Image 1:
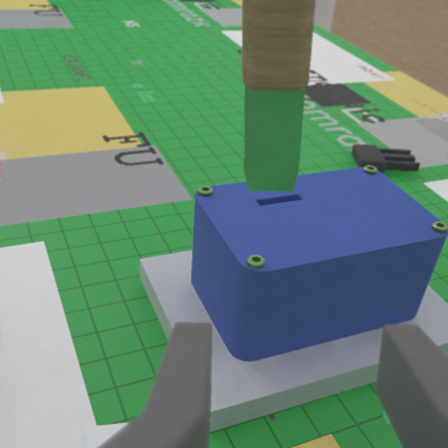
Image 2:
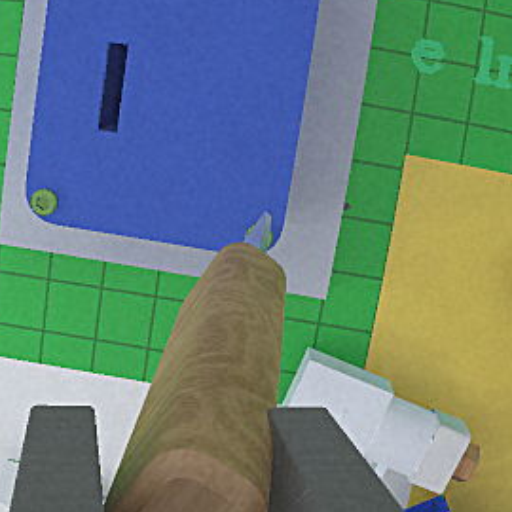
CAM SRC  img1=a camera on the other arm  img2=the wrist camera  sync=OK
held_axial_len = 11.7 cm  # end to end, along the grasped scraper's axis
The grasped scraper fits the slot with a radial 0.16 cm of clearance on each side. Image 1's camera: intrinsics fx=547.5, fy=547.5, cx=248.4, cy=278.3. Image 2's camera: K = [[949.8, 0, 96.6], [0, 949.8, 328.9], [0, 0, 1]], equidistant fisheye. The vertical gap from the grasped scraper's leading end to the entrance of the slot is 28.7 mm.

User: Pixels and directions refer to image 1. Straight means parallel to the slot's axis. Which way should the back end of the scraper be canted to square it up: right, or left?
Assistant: It should be canted right.
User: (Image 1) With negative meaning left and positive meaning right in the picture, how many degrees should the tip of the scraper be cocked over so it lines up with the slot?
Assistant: -5°
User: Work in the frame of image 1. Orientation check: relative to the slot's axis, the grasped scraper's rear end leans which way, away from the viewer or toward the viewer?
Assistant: Toward
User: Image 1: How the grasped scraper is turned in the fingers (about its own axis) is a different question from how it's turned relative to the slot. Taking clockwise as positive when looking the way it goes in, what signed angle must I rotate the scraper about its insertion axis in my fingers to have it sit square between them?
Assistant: -30°
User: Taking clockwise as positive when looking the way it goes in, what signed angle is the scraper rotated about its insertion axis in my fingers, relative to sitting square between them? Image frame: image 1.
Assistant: 30°
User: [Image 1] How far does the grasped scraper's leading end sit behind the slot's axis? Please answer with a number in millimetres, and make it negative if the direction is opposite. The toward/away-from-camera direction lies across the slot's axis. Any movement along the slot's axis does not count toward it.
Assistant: -45.8
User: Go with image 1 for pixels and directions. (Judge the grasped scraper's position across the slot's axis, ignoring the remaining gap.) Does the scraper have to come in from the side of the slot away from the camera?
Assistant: No
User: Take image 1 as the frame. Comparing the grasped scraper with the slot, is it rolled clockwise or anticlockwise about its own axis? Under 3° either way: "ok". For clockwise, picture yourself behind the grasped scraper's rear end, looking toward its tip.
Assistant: Clockwise
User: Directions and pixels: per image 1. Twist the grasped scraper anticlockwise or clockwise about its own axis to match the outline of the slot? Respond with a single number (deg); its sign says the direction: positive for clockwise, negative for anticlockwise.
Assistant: -25
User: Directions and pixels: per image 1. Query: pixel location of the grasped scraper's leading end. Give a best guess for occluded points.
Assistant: (270, 190)
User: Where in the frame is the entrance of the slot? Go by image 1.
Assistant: (279, 199)
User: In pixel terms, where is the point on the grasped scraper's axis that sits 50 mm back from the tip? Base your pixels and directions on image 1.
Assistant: (276, 40)
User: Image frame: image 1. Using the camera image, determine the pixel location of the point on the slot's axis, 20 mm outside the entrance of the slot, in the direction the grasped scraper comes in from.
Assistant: (286, 158)
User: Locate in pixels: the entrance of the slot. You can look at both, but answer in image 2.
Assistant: (113, 87)
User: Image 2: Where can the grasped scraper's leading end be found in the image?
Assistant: (245, 241)
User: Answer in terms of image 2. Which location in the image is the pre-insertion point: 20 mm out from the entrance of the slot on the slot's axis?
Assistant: (98, 89)
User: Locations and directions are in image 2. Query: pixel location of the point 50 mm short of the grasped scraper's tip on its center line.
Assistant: (227, 320)
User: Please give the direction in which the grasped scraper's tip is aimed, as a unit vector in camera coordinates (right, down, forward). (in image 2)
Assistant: [0.21, -0.35, 0.91]
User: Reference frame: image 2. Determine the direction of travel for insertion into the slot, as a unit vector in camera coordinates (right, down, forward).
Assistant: [0.18, -0.27, 0.95]
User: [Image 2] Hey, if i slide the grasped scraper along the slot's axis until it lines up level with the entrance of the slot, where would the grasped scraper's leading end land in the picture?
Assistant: (248, 219)
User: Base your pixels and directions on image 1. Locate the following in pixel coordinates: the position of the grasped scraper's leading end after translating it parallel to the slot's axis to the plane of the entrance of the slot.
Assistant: (261, 257)
